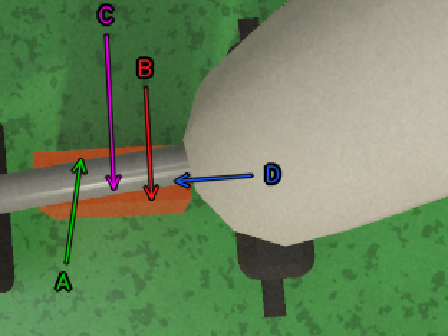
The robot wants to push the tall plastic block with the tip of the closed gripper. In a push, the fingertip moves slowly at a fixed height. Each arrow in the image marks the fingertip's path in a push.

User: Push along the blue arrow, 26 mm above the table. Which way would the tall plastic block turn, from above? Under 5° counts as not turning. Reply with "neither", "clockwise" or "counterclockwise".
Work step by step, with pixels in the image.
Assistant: The push goes from [251, 175] to [176, 181].
In the image, it goes mostly left.
The center of mass is at [115, 185]. Projected to the push's height, it's at [116, 190].
The push's line passes through the center of mass.
Pushing left, through the center of mass, slides it with almost no turn.
Answer: neither
